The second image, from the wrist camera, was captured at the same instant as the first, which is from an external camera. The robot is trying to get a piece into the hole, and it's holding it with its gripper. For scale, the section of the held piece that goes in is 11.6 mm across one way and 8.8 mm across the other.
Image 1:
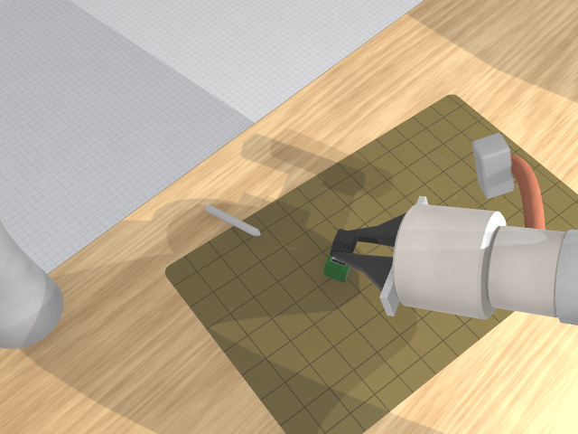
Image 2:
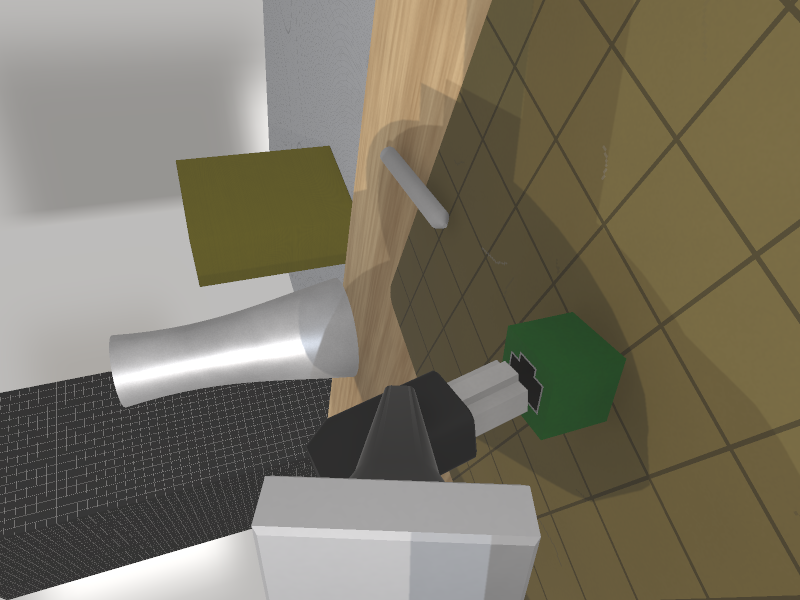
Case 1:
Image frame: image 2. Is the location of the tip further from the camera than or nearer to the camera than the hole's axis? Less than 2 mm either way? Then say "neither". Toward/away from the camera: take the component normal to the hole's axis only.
neither
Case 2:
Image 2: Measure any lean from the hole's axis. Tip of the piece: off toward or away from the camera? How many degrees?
Toward, 3.4°
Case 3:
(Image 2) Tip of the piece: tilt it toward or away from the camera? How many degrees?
Away, 3.4°
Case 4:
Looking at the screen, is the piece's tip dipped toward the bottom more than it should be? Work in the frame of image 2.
No
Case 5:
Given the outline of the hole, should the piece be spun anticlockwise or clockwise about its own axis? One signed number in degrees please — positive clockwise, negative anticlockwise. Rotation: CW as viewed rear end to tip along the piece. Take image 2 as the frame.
0.0
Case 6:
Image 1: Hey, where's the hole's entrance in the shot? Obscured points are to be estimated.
[339, 259]
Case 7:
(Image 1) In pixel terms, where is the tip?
[339, 257]
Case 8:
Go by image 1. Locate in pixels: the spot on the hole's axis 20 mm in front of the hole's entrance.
[341, 247]
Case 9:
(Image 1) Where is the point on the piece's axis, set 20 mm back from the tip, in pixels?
[342, 249]
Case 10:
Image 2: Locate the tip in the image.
[512, 384]
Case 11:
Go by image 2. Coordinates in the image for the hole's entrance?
[524, 381]
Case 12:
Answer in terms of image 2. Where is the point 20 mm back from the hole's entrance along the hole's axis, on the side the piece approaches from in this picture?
[444, 402]
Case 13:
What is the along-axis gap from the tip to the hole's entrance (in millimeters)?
2.9 mm
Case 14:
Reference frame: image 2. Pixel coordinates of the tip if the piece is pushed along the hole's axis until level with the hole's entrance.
[523, 381]
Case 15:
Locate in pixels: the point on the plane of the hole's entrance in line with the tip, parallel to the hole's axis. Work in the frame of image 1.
[339, 259]
